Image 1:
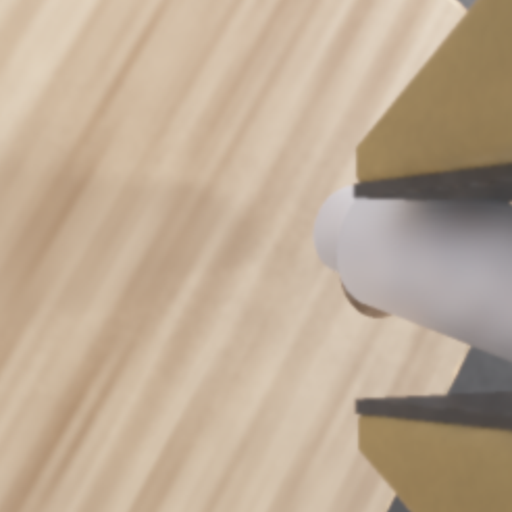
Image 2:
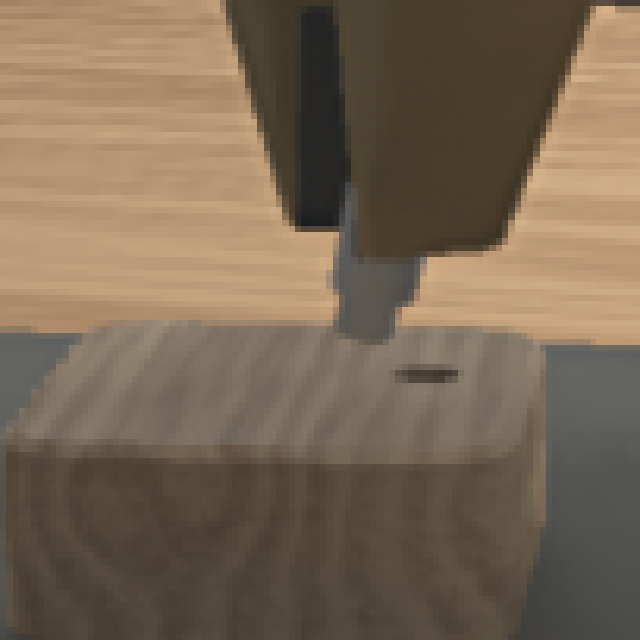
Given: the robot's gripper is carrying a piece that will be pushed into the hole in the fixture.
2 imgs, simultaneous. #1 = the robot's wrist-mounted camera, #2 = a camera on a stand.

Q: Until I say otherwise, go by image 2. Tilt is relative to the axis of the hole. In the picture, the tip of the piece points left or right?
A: left
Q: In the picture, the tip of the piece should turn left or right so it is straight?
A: right
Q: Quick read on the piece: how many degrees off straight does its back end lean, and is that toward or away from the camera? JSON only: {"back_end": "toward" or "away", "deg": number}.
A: {"back_end": "toward", "deg": 10}
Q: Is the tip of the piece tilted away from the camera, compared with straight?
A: Yes
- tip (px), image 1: (347, 228)
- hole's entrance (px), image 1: (378, 273)
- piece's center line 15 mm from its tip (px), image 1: (471, 268)
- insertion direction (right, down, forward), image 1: [-0.45, -0.01, 0.89]
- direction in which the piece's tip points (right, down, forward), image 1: [-0.54, -0.25, 0.80]
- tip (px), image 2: (362, 331)
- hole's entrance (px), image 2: (426, 374)
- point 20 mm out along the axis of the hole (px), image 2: (426, 210)
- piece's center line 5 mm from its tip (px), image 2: (371, 293)
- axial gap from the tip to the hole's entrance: 5.3 mm
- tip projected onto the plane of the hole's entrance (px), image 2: (362, 374)
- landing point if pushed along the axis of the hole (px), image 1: (313, 231)
